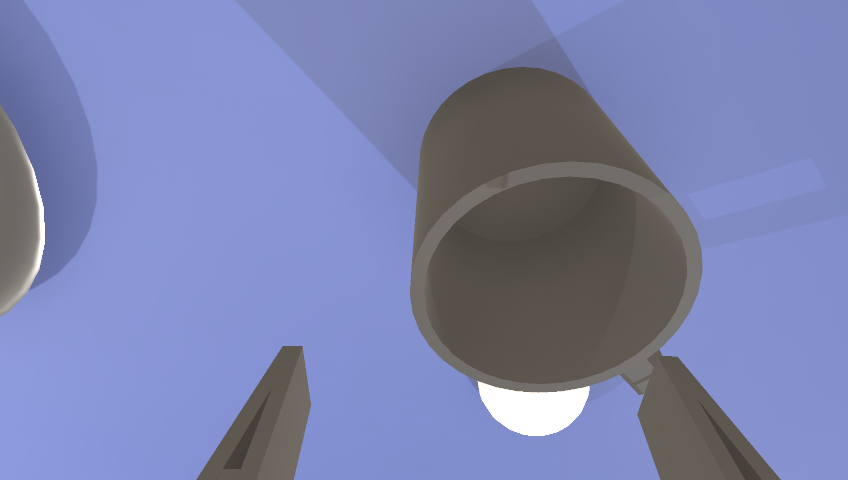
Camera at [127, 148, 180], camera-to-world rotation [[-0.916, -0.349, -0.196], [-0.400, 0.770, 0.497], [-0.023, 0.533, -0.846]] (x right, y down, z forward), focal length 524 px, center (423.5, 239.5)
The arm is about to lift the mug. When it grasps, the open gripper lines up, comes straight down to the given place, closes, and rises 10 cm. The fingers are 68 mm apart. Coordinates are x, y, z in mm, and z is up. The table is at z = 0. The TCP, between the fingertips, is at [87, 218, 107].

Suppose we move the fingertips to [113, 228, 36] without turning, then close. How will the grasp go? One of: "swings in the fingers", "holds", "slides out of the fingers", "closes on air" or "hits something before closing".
holds
